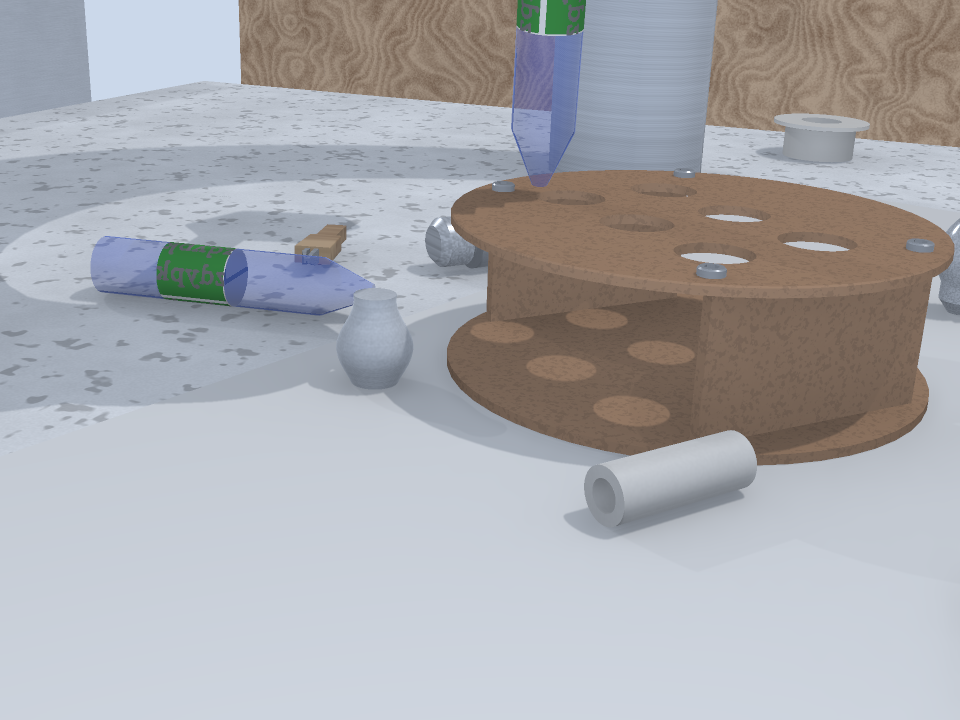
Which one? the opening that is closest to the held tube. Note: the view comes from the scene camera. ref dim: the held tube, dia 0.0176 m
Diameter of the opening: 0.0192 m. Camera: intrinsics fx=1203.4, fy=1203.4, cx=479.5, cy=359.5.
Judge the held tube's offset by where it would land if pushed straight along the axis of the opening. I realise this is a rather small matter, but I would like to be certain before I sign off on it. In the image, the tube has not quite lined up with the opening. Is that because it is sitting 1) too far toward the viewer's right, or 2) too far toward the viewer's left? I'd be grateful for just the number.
2
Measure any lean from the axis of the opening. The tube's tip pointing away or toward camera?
away
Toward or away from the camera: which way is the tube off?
Away from the camera
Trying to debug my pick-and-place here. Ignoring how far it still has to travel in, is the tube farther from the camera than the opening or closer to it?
Farther
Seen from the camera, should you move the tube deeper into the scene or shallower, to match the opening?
Shallower
